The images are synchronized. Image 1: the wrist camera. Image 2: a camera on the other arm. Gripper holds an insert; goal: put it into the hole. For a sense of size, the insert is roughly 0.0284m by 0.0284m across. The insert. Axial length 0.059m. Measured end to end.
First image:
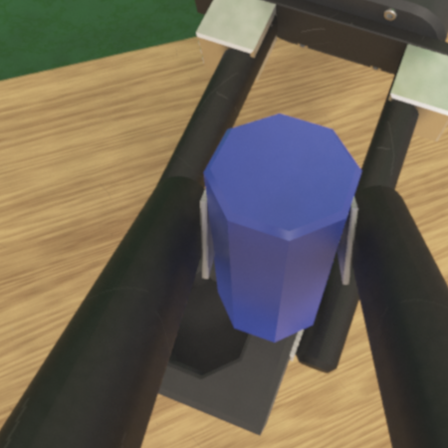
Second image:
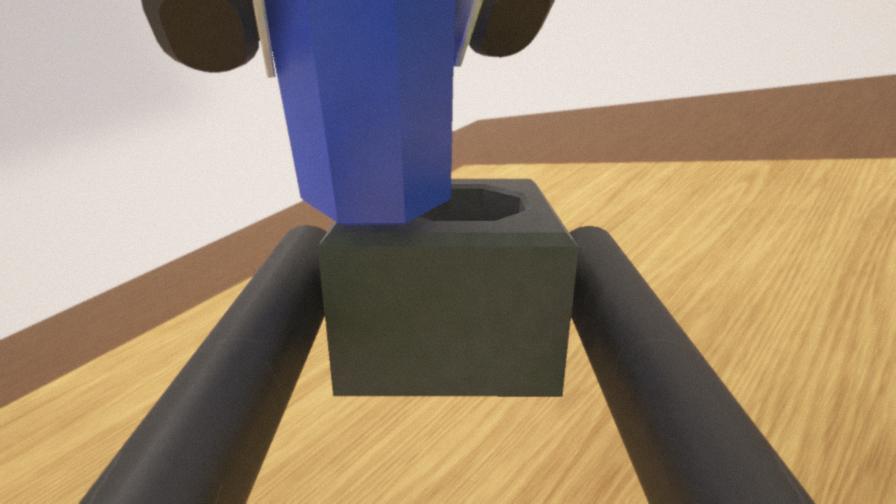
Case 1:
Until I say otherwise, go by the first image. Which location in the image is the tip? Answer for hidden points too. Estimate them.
x=271, y=291
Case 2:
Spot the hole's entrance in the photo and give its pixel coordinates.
x=202, y=321
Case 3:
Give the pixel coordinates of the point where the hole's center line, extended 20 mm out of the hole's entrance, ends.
x=188, y=313
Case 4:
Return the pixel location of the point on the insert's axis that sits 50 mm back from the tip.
x=281, y=193
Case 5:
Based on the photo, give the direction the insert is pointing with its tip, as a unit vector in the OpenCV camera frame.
[-0.07, 0.54, 0.84]
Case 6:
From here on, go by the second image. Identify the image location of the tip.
x=379, y=188
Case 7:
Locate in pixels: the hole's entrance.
x=461, y=200
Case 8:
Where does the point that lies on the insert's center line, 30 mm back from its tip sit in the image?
x=366, y=27
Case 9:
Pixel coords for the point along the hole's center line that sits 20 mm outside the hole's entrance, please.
x=462, y=111
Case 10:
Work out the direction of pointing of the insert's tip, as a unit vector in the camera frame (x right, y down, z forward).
[-0.02, 0.79, 0.61]
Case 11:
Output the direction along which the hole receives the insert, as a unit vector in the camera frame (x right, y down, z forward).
[0.00, 0.93, 0.37]
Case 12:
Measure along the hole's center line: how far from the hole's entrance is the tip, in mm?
6.6 mm
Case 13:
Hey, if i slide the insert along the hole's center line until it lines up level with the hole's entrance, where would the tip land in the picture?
x=380, y=219
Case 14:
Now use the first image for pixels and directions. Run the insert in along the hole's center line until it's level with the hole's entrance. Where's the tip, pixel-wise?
x=272, y=295
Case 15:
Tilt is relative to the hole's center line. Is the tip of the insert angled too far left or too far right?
Too far left
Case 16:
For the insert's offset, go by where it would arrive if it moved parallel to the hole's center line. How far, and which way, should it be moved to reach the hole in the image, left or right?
21.0 mm left
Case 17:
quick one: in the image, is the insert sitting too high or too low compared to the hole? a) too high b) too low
a
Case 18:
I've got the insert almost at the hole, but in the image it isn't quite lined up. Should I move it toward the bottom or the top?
bottom
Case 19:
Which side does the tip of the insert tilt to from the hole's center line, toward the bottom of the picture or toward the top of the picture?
down
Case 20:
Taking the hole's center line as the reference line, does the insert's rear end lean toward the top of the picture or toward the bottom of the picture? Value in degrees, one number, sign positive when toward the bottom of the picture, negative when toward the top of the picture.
-15
